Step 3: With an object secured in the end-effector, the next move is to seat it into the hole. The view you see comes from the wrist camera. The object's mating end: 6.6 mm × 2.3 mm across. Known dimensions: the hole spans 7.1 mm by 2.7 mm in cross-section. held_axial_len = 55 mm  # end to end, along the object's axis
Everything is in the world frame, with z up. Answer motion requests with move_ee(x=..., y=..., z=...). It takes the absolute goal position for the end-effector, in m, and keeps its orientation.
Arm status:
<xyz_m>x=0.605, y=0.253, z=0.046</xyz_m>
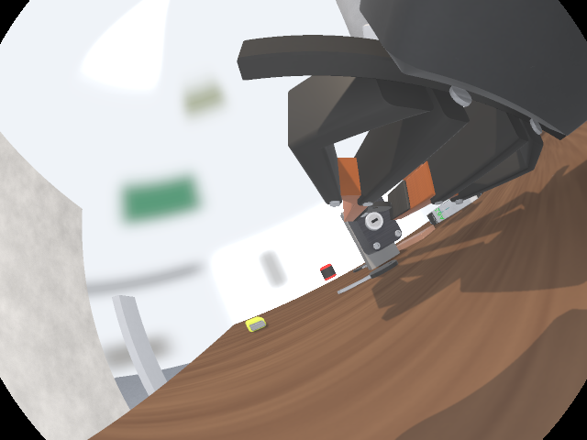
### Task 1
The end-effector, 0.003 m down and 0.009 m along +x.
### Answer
move_ee(x=0.614, y=0.253, z=0.043)
